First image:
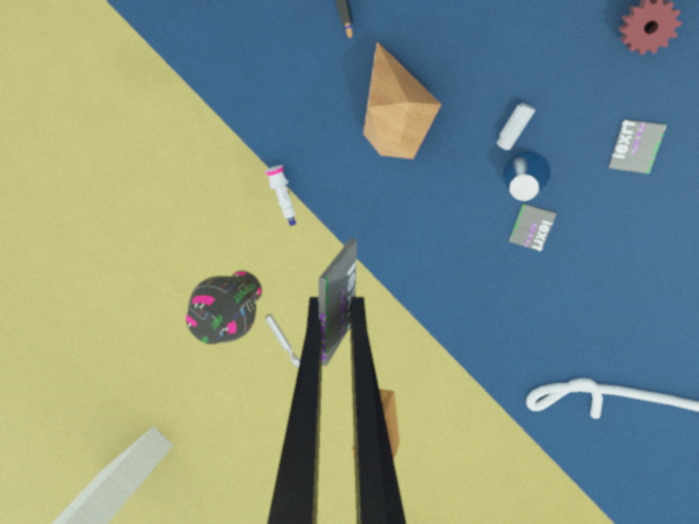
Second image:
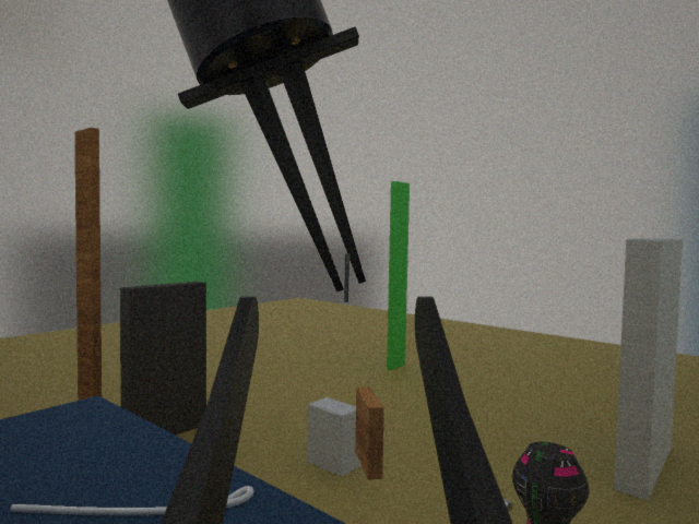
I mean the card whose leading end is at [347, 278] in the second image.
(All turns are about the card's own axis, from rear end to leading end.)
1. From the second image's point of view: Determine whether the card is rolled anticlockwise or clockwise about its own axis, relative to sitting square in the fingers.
clockwise
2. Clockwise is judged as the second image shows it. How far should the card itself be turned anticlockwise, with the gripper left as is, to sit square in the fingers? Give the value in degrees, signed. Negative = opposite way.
23
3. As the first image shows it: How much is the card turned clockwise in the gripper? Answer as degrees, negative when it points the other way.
23
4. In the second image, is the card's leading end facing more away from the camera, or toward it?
toward
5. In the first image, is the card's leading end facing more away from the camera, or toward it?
toward
